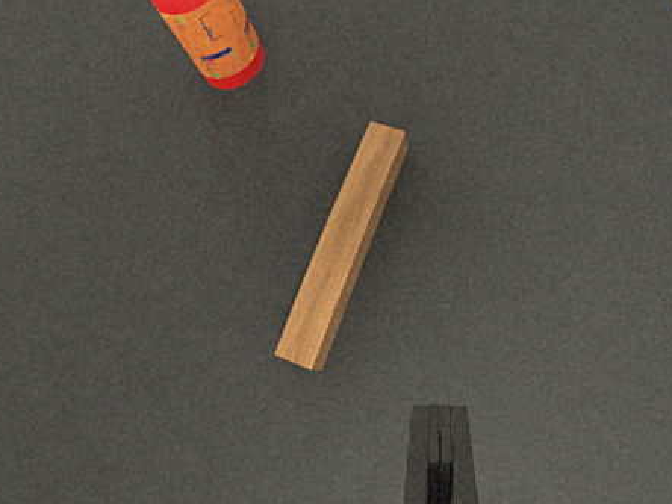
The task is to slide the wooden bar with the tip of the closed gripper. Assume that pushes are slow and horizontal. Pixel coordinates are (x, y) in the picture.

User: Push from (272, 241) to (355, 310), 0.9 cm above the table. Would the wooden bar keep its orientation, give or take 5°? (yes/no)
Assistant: no
